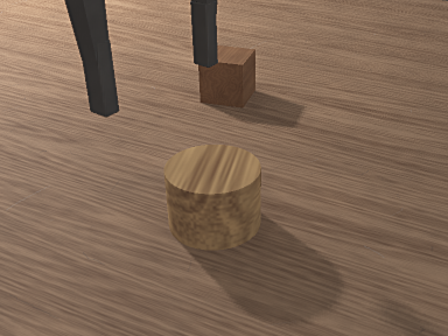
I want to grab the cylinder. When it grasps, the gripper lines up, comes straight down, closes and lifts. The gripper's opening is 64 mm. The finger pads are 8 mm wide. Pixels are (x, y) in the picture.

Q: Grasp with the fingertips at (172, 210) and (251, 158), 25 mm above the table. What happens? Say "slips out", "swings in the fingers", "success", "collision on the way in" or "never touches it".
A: success
